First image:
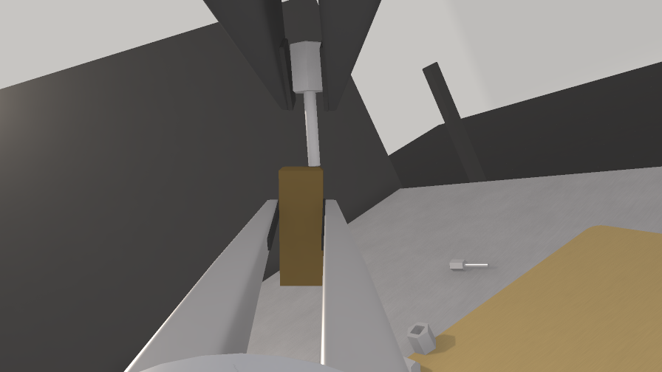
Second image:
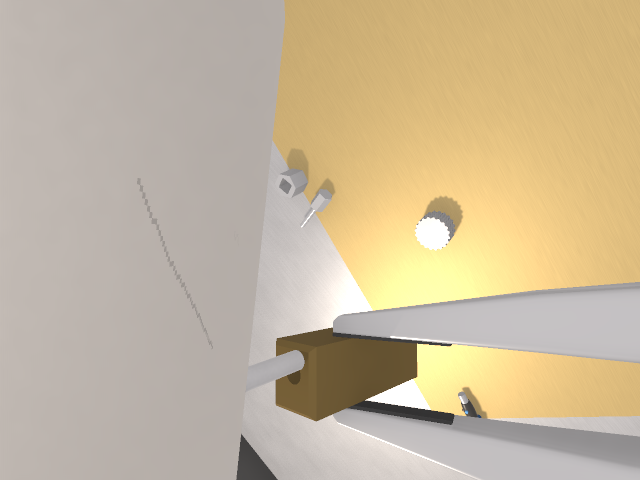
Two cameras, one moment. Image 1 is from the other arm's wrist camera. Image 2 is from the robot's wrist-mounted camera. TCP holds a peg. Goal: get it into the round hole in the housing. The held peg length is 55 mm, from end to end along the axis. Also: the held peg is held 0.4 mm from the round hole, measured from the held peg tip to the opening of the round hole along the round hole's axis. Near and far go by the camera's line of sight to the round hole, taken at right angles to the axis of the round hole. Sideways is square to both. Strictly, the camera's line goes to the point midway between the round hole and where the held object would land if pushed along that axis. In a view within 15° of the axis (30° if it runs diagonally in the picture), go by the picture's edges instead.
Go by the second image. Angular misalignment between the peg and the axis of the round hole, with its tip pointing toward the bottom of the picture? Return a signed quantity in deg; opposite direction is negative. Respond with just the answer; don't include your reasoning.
-4
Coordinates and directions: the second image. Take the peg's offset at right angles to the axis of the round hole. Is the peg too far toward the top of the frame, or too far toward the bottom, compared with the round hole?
Too far toward the top
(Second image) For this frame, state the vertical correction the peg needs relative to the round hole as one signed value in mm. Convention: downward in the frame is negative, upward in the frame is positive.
-3.4 mm
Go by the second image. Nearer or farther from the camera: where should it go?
farther
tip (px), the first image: x=314, y=166
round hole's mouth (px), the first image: x=305, y=166
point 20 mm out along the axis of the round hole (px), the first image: x=304, y=124
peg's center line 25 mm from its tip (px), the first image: x=310, y=112
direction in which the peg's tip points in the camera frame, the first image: [0.06, 0.99, 0.15]
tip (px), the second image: x=297, y=359
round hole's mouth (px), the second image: x=293, y=374
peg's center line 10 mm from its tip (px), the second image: x=271, y=369
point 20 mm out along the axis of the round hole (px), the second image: x=233, y=391
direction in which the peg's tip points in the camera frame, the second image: [0.63, -0.02, 0.78]
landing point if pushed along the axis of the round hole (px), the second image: x=298, y=359
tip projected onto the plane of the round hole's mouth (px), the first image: x=314, y=166
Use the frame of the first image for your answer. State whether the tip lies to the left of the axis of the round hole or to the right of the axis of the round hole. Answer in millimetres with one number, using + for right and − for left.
4.4
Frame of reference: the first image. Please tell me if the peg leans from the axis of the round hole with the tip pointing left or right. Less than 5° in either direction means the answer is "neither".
neither
